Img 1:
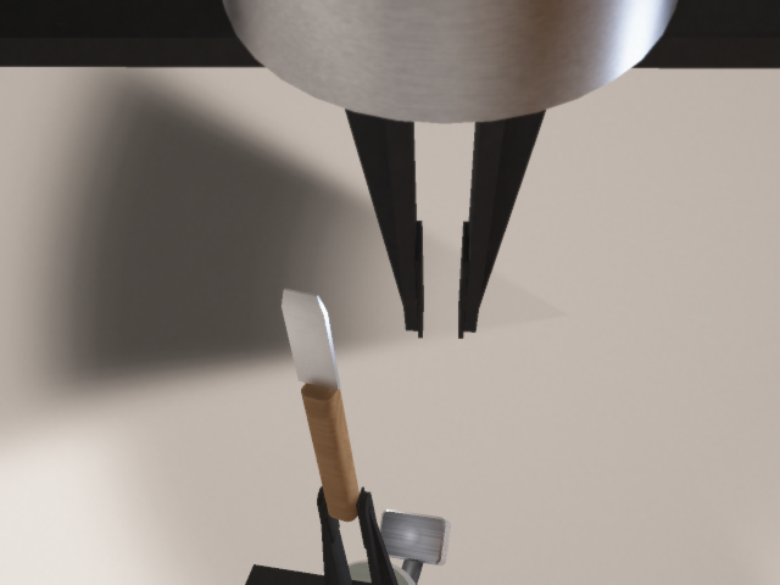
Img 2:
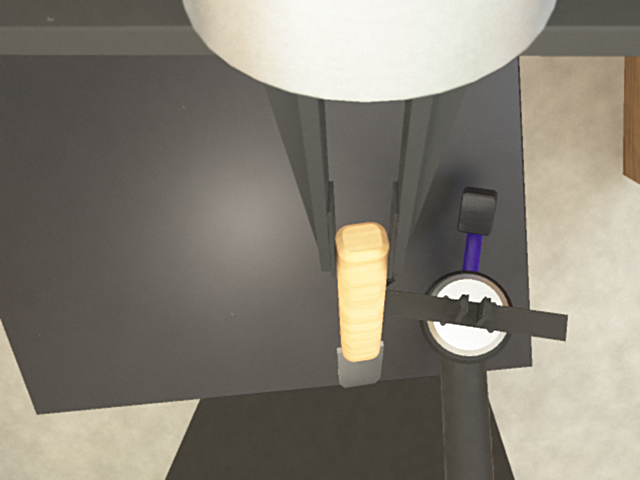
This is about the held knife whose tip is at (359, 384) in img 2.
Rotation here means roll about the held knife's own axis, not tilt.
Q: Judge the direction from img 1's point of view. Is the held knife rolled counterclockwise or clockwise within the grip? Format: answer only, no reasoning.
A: clockwise
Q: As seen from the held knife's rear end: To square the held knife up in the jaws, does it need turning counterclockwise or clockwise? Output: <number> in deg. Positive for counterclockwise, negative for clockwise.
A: -11
